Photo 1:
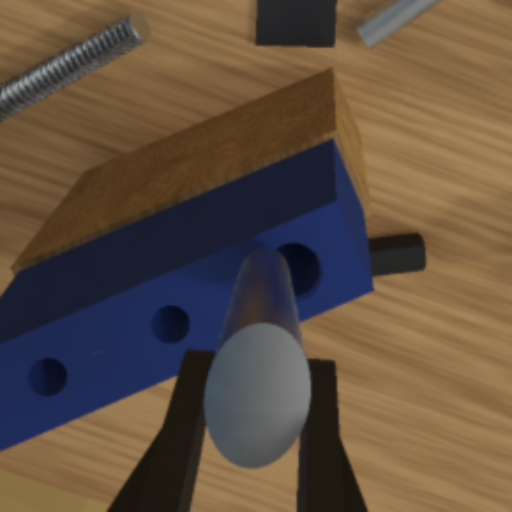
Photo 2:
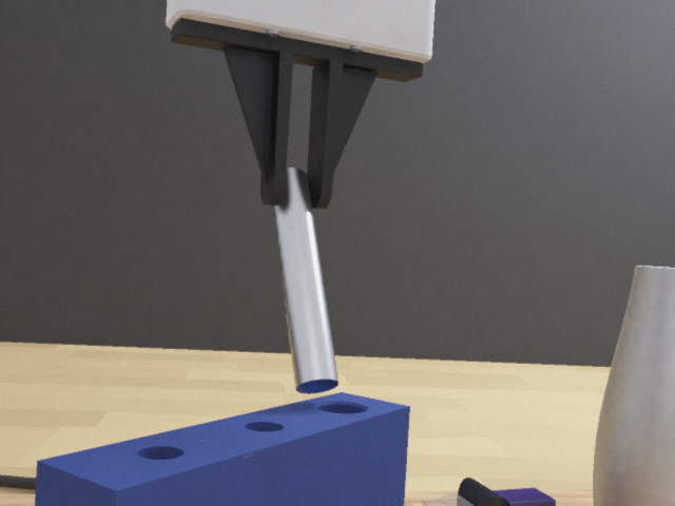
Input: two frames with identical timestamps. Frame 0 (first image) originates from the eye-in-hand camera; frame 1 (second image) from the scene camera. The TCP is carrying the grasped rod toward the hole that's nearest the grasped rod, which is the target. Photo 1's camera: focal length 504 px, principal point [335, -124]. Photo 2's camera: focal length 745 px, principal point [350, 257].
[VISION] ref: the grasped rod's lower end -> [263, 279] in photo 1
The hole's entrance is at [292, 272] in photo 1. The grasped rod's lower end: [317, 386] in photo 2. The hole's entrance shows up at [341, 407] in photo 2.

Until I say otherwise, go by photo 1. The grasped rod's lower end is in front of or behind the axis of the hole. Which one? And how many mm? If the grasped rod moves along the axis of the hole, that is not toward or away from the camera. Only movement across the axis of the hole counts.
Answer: In front, 3.0 mm
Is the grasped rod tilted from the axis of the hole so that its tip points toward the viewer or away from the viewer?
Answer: Away
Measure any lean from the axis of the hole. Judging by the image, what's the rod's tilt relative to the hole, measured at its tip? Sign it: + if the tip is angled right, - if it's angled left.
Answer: -1.9°
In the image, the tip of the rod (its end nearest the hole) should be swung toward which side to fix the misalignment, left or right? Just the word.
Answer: right
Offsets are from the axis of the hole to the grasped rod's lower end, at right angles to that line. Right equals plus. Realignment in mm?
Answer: 8.2 mm
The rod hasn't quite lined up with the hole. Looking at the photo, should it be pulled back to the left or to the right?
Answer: It should be pulled back to the right.
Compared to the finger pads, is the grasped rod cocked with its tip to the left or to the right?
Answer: Left
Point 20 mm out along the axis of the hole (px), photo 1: [288, 333]
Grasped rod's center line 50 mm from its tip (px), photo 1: [261, 324]
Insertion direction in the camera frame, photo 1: [-0.03, -0.02, 1.00]
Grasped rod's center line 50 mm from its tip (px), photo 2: [299, 259]
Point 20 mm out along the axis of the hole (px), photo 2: [344, 349]
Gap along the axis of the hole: 6.8 mm
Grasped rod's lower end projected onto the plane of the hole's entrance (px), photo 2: [316, 406]
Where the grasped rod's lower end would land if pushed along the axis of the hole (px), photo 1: [266, 260]
